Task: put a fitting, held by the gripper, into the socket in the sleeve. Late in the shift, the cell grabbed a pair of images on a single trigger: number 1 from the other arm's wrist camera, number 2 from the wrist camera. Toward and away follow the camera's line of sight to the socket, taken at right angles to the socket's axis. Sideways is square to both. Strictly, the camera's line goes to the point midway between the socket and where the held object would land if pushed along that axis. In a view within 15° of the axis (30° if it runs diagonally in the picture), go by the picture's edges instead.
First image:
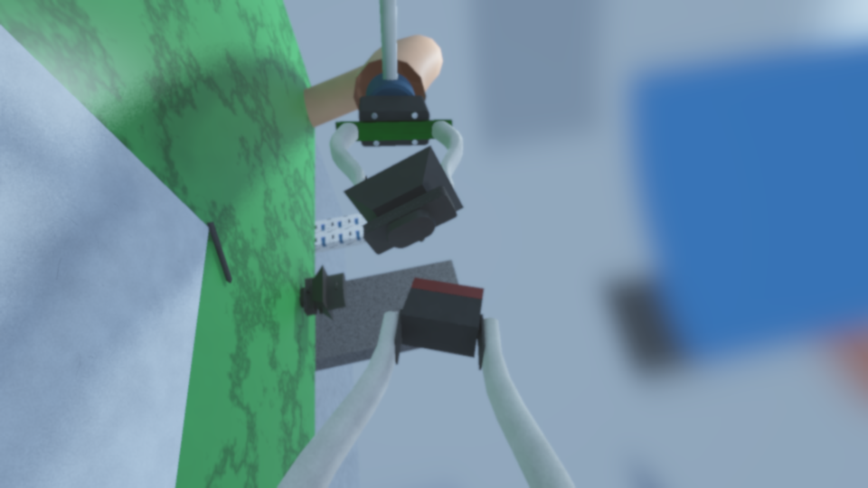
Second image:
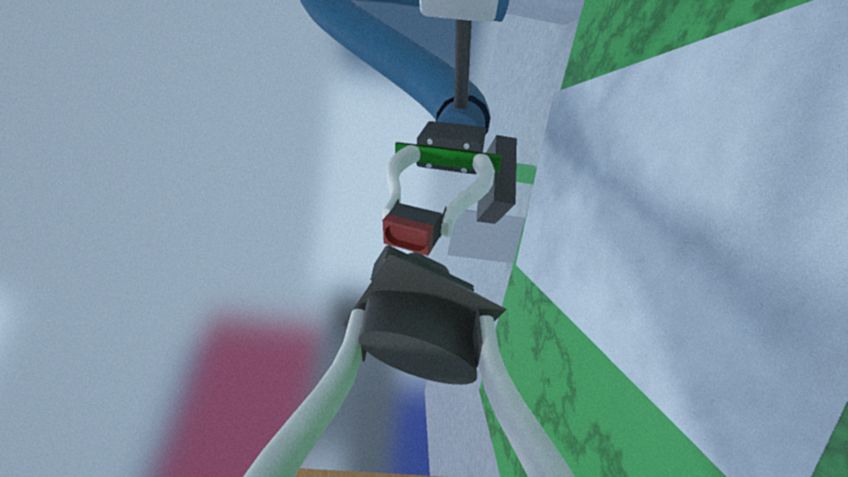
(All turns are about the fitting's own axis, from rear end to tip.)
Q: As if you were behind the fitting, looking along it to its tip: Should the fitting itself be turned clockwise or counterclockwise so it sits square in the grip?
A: Counterclockwise

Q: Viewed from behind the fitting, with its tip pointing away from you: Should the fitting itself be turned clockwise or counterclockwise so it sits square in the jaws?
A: Counterclockwise

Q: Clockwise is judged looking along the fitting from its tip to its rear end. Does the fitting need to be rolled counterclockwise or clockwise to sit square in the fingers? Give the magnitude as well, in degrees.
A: 28° clockwise
